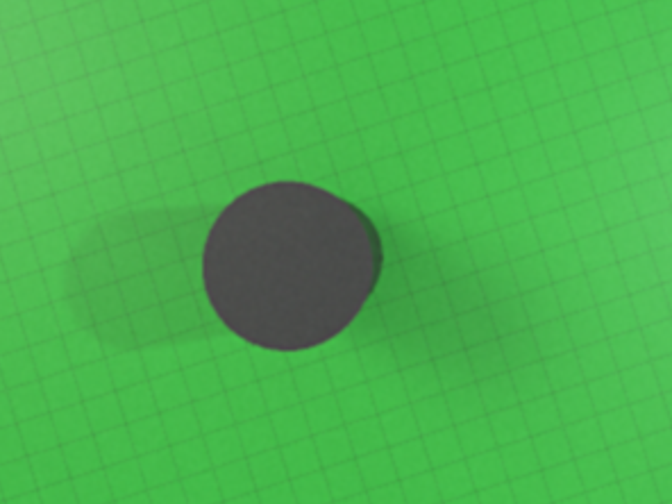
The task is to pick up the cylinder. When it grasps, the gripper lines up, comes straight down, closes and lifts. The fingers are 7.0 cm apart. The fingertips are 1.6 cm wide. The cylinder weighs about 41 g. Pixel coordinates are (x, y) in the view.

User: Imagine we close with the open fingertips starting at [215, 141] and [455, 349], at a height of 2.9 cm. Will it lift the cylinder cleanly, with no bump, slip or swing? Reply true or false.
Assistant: true
